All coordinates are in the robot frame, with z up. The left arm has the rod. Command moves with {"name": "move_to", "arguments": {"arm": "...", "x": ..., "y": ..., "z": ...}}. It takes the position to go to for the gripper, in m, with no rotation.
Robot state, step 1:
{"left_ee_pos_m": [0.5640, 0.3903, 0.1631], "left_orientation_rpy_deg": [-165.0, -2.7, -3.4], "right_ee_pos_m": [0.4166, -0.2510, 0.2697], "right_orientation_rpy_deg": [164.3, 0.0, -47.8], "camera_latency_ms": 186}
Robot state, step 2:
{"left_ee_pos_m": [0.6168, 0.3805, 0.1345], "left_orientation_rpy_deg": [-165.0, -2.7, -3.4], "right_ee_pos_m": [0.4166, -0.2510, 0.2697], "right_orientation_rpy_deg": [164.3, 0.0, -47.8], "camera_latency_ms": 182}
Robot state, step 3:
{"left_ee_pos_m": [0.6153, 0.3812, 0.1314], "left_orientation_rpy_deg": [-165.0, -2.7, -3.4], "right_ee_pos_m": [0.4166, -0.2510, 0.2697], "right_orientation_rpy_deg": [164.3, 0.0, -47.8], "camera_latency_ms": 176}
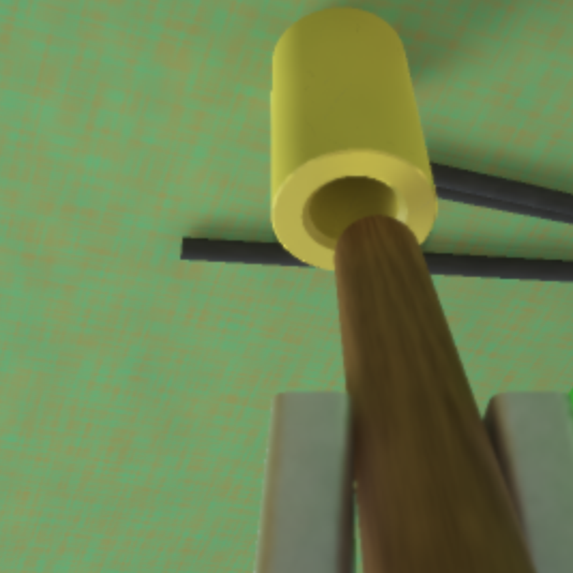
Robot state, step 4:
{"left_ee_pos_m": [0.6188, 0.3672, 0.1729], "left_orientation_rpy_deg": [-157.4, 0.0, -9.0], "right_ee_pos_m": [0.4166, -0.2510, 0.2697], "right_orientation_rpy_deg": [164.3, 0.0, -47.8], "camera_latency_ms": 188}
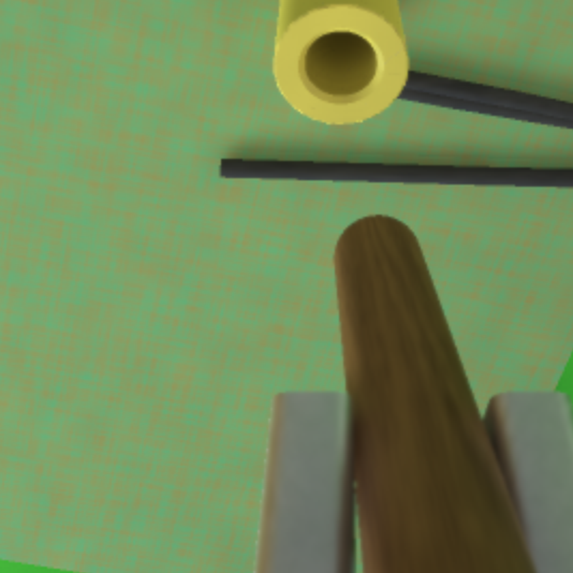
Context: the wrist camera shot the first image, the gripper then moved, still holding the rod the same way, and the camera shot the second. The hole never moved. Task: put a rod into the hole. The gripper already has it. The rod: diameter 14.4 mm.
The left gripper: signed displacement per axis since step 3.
[0.0035, -0.0140, 0.0415]
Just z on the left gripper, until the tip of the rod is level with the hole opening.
{"name": "move_to", "arguments": {"arm": "left", "x": 0.6188, "y": 0.3672, "z": 0.1288}}
